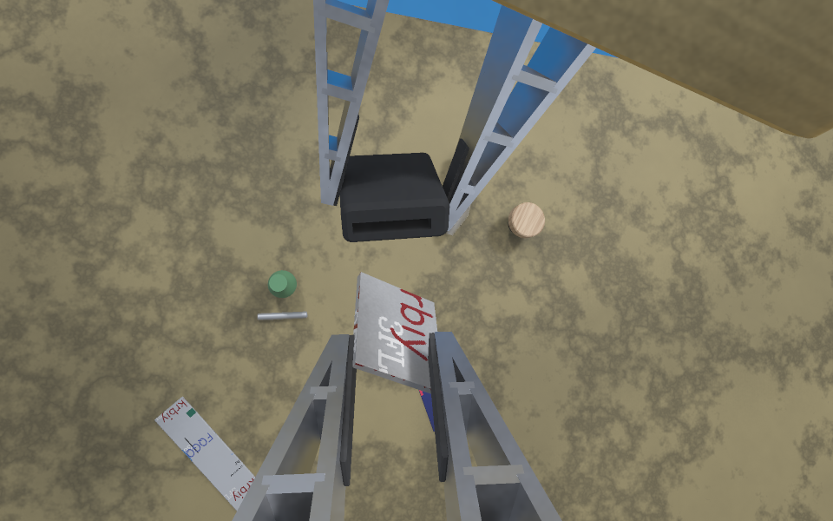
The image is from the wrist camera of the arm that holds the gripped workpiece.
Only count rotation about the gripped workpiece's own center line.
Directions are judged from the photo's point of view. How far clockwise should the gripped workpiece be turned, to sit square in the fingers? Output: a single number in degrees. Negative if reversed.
-30

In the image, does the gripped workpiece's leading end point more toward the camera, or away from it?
Away

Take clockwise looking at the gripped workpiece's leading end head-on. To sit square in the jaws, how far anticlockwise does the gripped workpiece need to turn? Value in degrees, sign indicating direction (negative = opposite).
-30
